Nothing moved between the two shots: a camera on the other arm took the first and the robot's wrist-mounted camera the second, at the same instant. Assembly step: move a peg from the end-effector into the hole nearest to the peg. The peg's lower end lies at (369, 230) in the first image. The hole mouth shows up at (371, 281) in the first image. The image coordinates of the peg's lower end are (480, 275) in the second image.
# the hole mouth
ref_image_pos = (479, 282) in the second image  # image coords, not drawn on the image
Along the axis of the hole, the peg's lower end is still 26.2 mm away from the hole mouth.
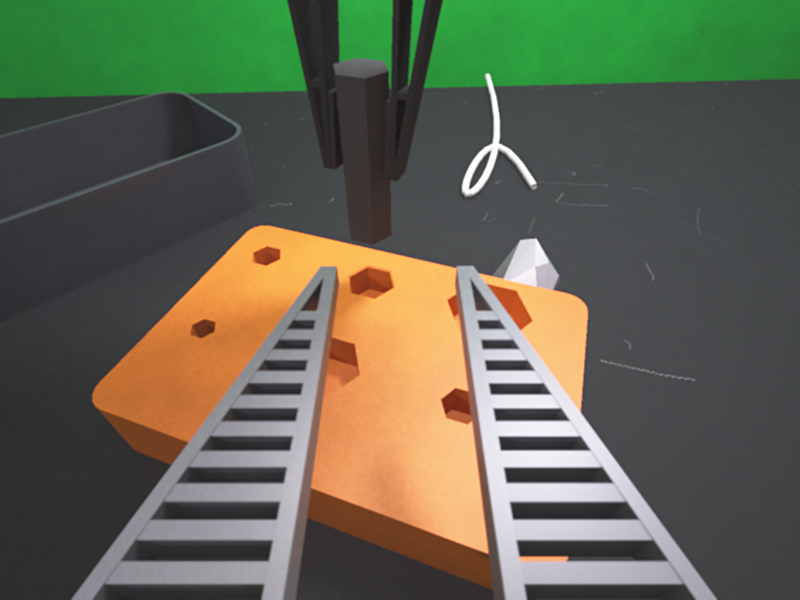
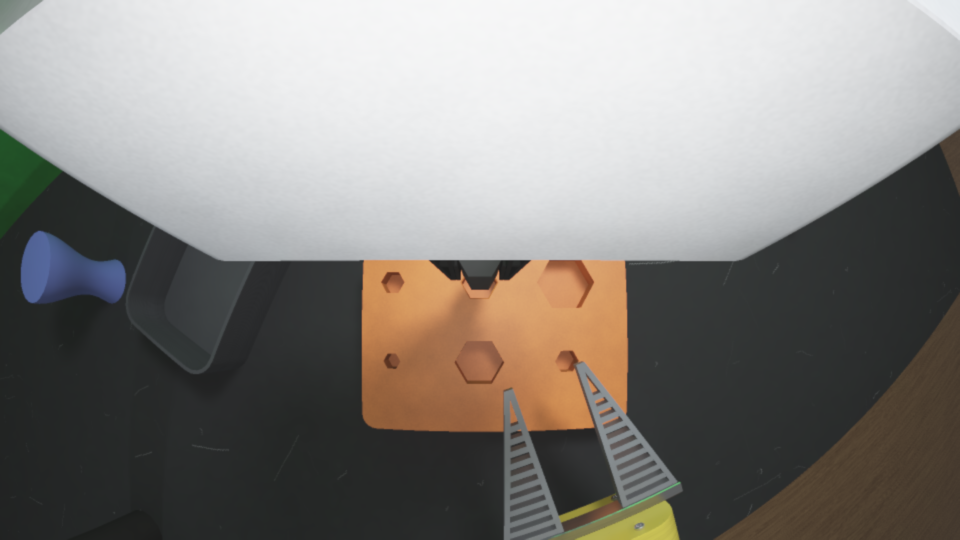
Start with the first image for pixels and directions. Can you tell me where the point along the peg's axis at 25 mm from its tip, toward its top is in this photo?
(366, 172)

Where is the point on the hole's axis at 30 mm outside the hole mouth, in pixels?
(367, 223)

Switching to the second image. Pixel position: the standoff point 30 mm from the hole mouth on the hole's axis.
(479, 276)

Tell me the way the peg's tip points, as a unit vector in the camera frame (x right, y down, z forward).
[0.00, 0.14, 0.99]

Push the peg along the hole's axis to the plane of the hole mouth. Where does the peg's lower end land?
(480, 281)

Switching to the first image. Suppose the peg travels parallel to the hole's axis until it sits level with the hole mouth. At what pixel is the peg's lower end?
(372, 280)

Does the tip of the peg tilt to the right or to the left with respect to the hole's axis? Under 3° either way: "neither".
neither

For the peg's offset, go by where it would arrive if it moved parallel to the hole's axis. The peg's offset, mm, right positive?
1 mm

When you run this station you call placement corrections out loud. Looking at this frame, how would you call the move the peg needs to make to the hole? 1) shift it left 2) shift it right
1

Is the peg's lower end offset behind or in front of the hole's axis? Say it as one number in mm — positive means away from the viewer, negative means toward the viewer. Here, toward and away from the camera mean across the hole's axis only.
1

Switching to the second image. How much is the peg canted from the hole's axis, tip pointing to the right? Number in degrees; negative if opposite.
0.0
